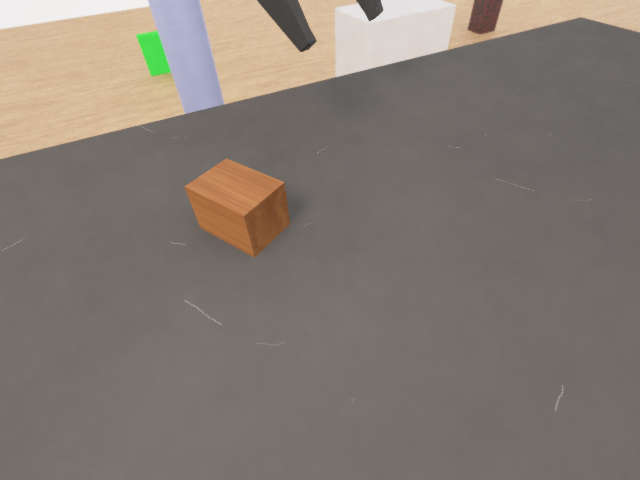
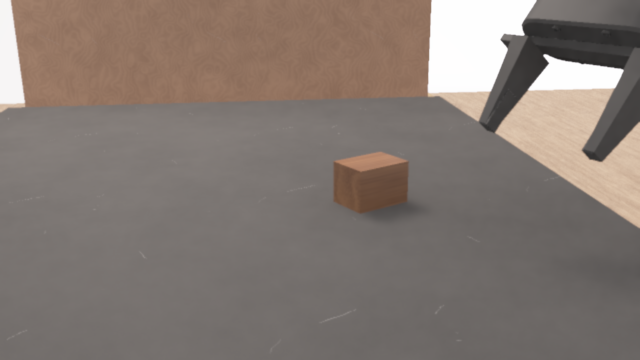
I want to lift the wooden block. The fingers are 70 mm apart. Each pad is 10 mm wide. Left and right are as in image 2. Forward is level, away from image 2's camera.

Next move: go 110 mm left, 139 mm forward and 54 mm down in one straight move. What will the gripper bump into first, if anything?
The wooden block
